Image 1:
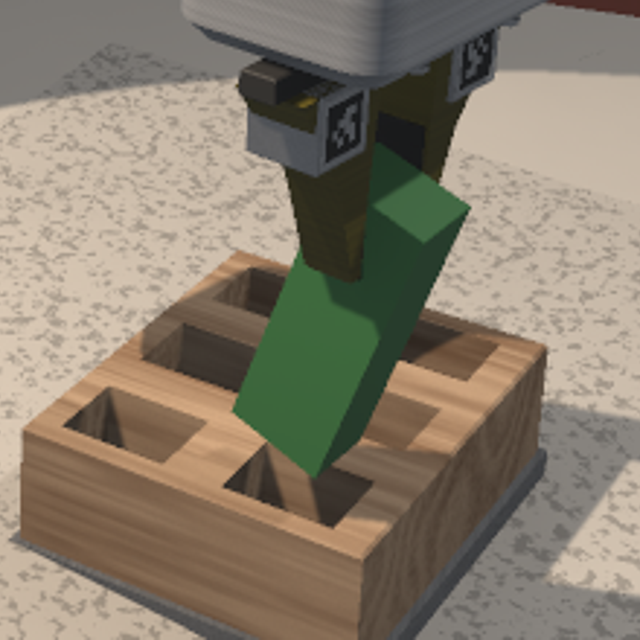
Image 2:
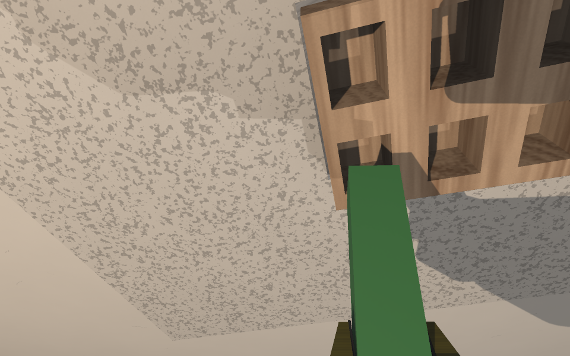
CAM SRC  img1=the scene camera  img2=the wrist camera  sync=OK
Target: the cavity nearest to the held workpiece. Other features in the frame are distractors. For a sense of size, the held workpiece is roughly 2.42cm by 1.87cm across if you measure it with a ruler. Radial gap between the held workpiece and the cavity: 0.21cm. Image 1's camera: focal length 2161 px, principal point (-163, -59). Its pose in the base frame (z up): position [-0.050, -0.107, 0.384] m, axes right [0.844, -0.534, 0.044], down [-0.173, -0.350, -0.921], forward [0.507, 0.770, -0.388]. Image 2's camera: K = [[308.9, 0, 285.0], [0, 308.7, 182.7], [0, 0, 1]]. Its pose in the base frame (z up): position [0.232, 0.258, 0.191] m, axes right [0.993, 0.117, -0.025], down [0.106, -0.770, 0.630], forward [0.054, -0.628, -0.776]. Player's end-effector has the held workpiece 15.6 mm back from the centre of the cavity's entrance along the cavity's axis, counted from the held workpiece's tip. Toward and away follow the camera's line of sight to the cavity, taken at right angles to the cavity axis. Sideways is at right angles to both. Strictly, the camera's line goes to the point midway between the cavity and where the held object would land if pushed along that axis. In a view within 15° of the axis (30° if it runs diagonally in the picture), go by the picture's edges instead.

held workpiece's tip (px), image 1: (295, 426)
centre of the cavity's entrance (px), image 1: (298, 484)
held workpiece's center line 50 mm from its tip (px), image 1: (362, 276)
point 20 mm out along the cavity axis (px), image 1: (303, 410)
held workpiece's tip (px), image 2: (370, 183)
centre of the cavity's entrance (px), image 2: (366, 166)
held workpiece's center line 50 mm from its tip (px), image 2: (383, 310)
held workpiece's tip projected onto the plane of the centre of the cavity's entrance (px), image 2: (364, 164)
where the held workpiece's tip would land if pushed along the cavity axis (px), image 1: (291, 484)
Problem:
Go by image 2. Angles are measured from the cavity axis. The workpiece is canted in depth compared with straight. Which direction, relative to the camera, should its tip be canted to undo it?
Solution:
Away from the camera
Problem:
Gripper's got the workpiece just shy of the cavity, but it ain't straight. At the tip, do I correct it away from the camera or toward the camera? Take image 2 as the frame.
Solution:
Away
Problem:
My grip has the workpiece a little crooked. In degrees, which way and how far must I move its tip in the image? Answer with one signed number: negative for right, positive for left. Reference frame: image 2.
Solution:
9.8°
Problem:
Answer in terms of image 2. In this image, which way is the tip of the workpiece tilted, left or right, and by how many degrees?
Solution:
Right, 9.8 degrees
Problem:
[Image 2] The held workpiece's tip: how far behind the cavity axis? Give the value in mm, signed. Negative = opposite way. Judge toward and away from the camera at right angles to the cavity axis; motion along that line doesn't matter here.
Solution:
-1
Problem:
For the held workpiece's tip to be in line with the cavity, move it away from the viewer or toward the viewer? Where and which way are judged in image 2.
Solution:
away
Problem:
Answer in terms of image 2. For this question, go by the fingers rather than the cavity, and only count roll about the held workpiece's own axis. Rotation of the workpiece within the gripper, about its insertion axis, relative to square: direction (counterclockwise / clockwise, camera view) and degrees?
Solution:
counterclockwise, 2.8°
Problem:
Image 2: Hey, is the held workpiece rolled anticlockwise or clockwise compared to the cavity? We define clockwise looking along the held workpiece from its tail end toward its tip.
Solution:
clockwise
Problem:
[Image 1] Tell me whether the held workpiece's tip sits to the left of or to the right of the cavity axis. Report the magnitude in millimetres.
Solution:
left, 1 mm
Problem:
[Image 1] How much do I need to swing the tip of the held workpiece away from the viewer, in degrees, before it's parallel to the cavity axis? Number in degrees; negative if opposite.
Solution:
-14.3
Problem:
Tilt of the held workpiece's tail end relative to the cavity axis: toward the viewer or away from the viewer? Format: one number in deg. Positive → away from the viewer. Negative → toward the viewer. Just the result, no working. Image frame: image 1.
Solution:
-14.3
